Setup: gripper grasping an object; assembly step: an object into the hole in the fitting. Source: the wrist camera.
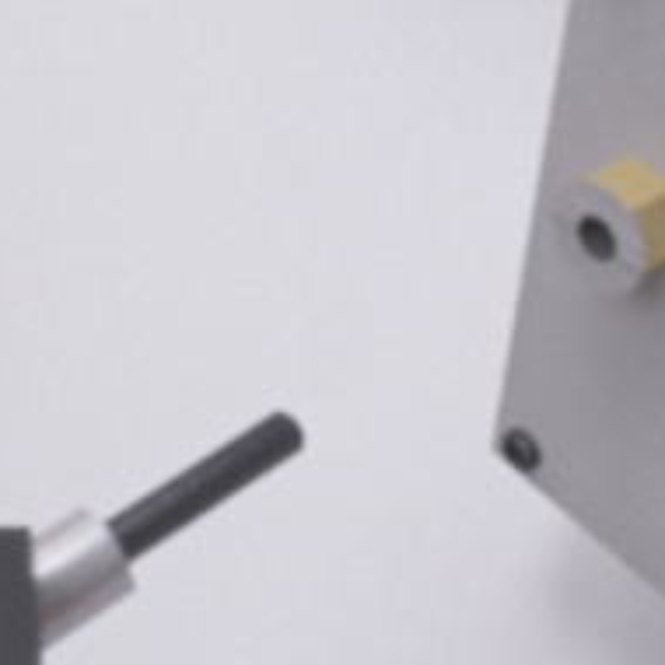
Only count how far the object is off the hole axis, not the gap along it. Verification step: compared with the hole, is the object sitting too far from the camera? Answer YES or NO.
YES
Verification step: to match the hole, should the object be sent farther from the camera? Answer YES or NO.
NO
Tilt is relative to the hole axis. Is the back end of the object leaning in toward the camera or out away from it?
away
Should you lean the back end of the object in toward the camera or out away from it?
toward
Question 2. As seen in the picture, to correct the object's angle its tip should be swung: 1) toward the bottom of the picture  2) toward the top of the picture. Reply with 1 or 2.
1
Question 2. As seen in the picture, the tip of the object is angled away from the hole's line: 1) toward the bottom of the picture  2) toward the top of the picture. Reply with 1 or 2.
2
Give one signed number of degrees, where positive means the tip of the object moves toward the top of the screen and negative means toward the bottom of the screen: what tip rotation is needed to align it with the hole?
-4
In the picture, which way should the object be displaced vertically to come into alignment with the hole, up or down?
Up
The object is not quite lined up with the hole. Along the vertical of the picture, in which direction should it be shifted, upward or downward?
Upward
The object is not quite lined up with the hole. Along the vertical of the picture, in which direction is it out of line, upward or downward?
Downward
